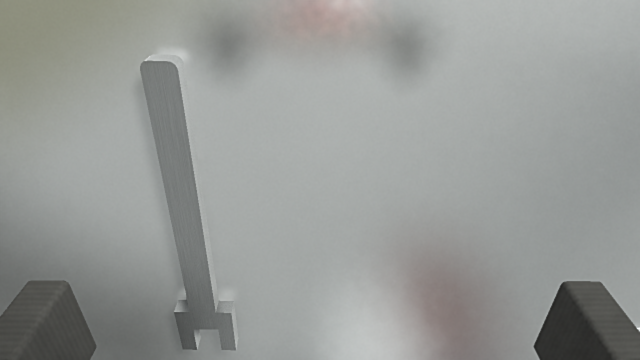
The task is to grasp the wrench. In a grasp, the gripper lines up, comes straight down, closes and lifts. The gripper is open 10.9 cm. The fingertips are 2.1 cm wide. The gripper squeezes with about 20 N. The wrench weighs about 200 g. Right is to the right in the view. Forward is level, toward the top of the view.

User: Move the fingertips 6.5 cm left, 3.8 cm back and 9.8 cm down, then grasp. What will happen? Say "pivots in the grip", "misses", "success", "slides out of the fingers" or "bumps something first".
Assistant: success
